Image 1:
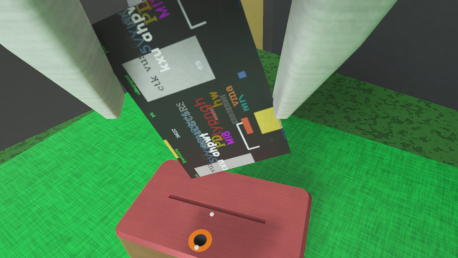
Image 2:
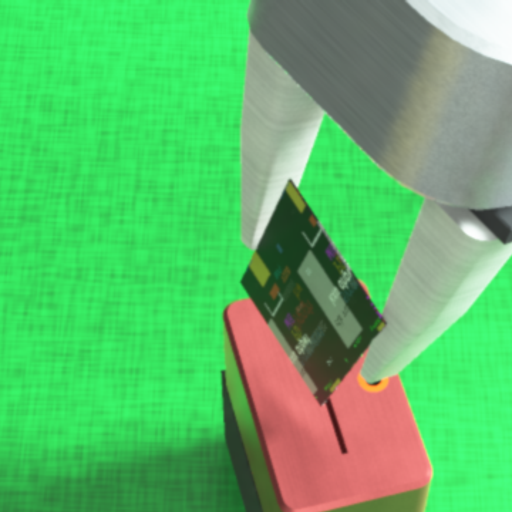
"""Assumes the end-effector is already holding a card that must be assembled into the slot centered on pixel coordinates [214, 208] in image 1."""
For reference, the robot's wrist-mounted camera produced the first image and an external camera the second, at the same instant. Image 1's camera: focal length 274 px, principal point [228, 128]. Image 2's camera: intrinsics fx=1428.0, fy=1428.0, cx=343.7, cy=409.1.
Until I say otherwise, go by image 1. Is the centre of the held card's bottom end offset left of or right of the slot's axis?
right
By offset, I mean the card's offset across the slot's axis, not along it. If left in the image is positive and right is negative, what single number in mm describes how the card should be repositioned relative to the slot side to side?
+15 mm
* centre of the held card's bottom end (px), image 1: [239, 165]
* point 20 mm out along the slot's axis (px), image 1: [210, 183]
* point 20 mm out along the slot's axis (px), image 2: [326, 361]
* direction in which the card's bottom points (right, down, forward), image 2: [-0.24, 0.29, 0.93]
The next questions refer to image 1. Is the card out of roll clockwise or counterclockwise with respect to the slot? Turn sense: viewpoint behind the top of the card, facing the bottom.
counterclockwise
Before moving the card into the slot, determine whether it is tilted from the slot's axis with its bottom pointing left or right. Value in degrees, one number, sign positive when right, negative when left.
17
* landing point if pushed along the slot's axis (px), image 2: [280, 375]
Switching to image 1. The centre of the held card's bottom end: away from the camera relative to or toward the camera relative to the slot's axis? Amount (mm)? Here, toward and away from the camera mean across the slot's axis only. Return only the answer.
away, 8 mm
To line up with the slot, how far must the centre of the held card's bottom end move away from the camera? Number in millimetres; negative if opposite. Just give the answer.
-8
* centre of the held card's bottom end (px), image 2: [280, 343]
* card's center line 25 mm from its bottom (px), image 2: [295, 320]
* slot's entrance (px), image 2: [324, 389]
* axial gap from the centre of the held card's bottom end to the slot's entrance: 21 mm
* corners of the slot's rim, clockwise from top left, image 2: [301, 329], [307, 328], [348, 452], [341, 454]
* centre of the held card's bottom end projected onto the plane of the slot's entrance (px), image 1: [240, 192]
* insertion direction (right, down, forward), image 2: [-0.04, 0.50, 0.86]
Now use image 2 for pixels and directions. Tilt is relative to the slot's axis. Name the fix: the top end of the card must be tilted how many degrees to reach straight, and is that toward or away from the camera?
13 degrees away from the camera
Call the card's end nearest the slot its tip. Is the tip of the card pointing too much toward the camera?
No
